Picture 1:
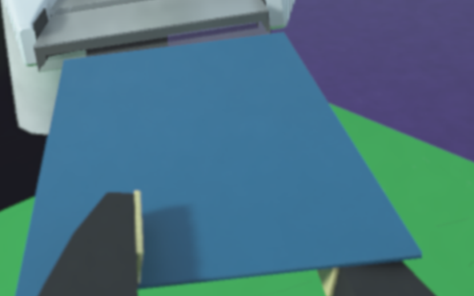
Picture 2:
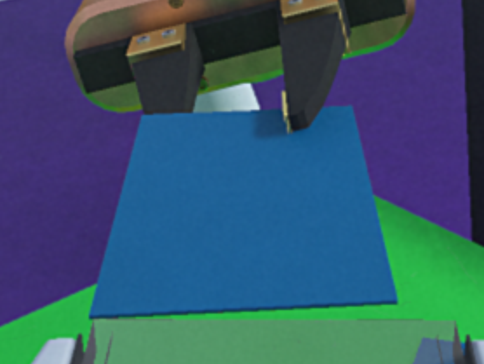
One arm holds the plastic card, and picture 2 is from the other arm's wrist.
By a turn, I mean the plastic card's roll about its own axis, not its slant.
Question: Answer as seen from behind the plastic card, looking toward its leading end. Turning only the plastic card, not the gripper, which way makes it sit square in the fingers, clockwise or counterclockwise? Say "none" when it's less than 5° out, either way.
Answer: Clockwise
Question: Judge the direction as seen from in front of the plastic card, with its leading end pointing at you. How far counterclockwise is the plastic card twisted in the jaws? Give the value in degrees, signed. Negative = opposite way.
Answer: -12.3
